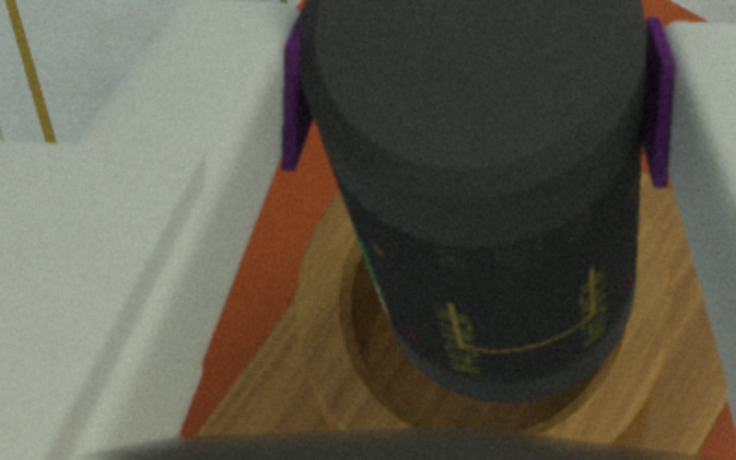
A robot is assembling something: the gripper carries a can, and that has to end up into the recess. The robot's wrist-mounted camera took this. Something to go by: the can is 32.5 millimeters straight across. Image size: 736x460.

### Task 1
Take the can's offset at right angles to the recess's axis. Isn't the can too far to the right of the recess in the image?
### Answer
Yes
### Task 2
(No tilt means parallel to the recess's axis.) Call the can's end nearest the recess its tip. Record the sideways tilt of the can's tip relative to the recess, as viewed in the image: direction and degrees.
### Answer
Right, 3°
